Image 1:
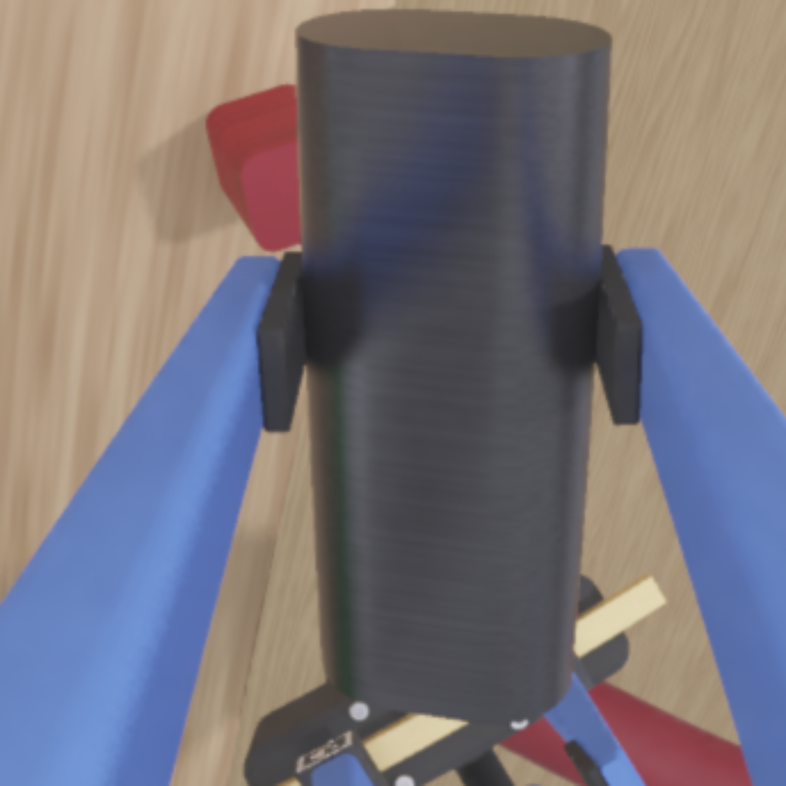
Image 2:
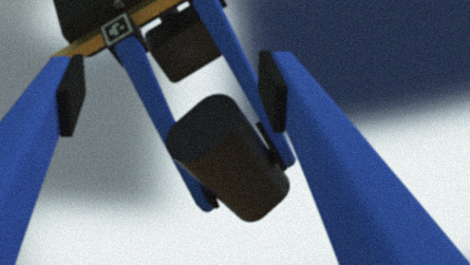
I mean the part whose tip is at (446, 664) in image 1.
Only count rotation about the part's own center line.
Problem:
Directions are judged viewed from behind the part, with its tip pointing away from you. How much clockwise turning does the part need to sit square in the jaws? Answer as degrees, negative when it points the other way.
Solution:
-13
